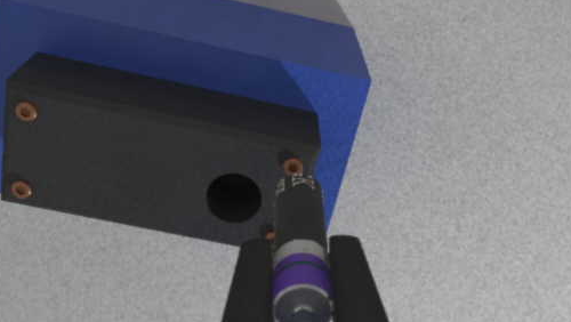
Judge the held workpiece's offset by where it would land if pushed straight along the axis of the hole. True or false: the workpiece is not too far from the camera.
True

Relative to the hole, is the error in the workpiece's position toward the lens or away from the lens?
Toward the lens

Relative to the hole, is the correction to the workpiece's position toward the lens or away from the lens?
Away from the lens

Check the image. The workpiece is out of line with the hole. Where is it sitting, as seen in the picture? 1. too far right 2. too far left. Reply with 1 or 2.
1

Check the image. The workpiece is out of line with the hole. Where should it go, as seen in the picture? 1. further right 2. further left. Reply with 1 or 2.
2

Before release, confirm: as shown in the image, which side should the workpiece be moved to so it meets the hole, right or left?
Left
